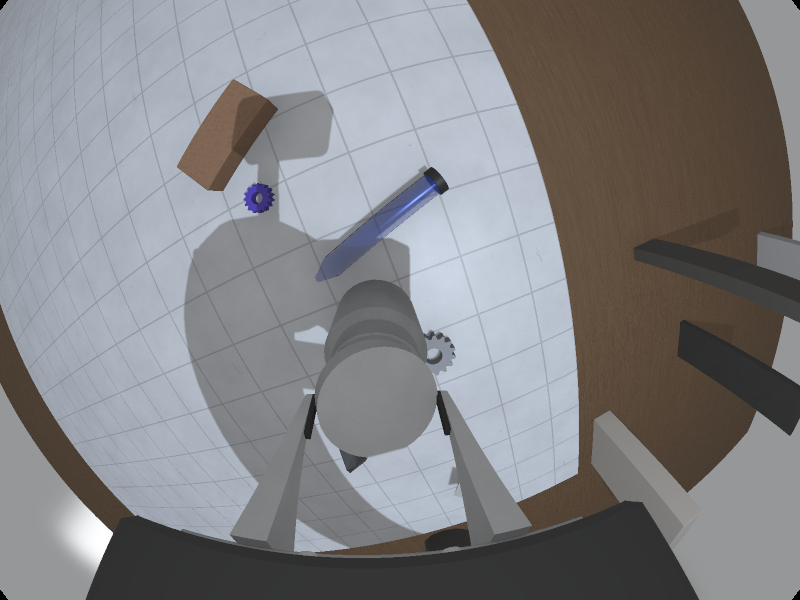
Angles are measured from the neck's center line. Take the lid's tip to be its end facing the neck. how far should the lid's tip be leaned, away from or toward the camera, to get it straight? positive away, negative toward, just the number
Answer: -10°

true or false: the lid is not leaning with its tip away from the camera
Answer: false

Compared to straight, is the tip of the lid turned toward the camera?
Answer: No

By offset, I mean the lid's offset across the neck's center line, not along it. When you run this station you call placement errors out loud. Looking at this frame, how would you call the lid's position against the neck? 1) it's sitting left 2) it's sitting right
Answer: 1

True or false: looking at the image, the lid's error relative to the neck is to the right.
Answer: False

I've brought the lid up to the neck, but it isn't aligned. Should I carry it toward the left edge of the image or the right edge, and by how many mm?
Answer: The right edge, 2 mm

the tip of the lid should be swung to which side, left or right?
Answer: right

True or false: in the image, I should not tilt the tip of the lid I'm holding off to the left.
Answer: True

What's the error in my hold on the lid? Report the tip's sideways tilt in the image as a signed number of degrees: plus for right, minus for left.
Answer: -15°
